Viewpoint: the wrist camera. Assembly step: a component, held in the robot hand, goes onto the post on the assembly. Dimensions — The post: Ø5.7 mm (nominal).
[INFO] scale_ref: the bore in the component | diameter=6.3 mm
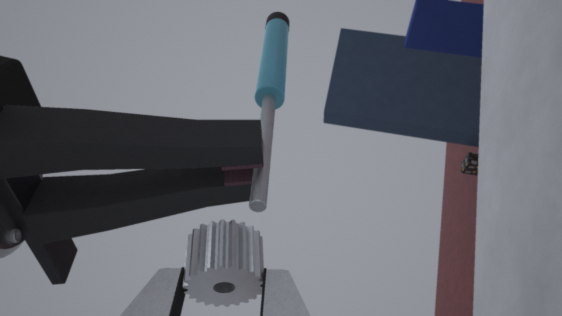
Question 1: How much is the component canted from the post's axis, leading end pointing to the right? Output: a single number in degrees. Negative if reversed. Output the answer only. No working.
-7
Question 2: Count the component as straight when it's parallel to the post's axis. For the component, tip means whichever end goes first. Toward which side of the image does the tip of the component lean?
Left
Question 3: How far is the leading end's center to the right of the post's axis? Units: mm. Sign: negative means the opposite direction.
-8.4
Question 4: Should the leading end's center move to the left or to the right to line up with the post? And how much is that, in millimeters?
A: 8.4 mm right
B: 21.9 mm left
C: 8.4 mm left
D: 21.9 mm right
A
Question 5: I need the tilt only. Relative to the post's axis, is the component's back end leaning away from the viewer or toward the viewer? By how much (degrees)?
5° away
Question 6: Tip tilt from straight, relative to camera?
5° toward the camera.
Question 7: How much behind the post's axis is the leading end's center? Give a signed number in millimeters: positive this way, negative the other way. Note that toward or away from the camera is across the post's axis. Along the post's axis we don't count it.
+4.5
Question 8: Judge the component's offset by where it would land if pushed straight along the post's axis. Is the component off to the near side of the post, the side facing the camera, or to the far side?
far
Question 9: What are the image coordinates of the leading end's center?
[225, 242]
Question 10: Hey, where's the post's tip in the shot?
[257, 206]
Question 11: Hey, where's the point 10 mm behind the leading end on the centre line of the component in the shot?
[224, 271]
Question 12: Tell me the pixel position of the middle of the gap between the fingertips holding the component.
[225, 275]
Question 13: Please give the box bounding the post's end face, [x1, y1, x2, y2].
[248, 200, 266, 213]
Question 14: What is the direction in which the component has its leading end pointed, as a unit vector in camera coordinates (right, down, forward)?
[-0.07, -0.71, 0.70]
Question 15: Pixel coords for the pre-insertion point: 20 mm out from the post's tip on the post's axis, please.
[252, 256]
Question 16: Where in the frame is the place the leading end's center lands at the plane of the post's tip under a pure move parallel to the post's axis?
[230, 213]
